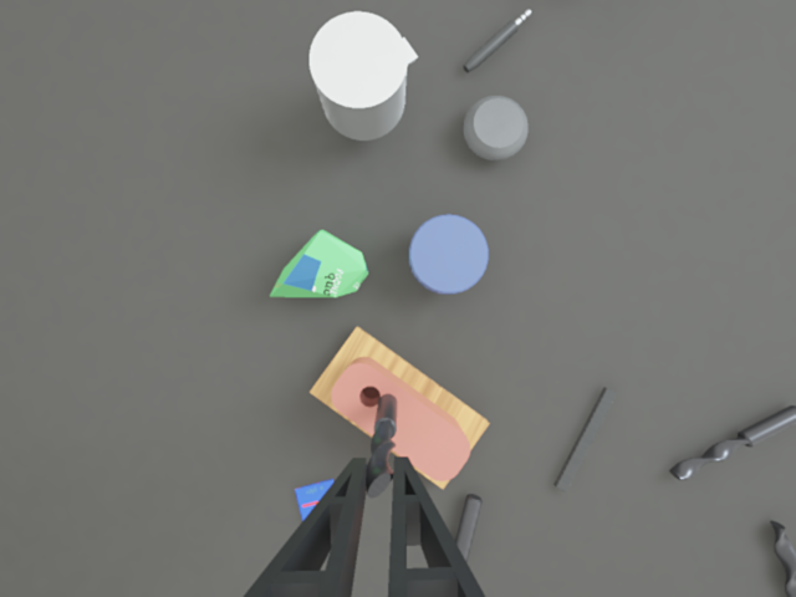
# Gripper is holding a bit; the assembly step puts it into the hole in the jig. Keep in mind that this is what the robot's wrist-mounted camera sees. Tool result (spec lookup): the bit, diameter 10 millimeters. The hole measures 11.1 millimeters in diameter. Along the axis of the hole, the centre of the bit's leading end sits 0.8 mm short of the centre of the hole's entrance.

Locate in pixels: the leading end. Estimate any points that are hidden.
(387, 402)
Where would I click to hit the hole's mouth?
(370, 396)
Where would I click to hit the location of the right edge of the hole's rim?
(380, 396)
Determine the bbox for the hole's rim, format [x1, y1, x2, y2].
[359, 385, 380, 407]
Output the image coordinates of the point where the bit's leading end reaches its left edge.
(380, 402)
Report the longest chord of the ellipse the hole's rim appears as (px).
21
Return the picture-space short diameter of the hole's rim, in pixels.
21
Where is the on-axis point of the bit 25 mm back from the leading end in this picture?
(386, 418)
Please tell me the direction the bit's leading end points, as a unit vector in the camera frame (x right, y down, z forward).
[0.01, -0.05, 1.00]
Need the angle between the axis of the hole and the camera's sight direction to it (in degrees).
12
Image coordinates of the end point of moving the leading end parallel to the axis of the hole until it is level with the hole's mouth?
(387, 402)
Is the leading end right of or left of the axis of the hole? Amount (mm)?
9.3 mm right
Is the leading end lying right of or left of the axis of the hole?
Right
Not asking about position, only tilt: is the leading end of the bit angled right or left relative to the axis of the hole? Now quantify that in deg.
1 deg right
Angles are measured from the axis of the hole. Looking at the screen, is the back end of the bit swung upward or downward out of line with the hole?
downward
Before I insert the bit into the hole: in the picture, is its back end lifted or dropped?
Dropped
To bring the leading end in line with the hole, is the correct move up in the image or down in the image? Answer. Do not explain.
Up
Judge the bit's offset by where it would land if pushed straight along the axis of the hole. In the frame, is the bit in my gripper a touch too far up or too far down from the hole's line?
down
